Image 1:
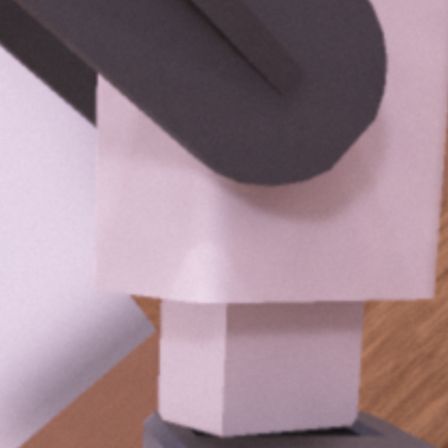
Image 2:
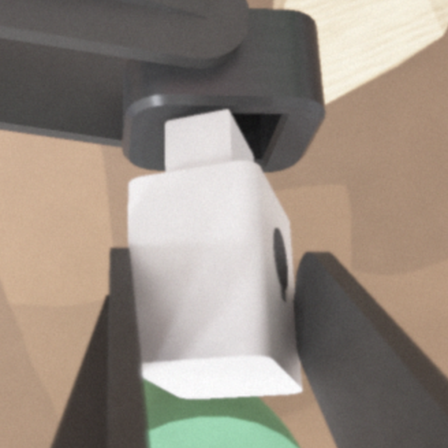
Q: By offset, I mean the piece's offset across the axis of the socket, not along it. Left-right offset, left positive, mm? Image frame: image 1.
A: 2.2 mm
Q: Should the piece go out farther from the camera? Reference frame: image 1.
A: Yes
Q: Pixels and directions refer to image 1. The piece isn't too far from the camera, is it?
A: No, it isn't.
